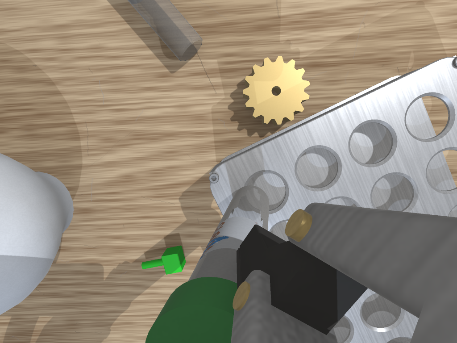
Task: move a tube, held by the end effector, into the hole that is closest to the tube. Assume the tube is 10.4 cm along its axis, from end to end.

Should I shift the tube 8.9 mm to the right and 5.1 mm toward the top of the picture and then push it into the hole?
Not yet. Tilt the tube's back end 7 degrees to the right and 2 degrees toward the top of the picture, pivoting on its tip. Then make that move, and slide it straight in.
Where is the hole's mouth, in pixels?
(266, 192)
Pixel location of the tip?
(250, 202)
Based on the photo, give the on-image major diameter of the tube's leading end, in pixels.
33
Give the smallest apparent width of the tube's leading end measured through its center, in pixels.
31
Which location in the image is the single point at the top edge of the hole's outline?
(266, 172)
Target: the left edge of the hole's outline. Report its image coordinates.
(245, 192)
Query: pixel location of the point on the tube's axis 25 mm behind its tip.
(246, 218)
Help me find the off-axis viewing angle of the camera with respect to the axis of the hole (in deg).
14
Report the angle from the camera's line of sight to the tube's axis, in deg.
18
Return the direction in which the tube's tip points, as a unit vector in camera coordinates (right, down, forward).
[0.16, -0.18, 0.97]
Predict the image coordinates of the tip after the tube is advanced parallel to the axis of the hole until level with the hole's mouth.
(250, 200)
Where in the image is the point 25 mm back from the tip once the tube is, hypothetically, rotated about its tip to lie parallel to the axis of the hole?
(252, 216)
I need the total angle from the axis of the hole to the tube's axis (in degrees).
7
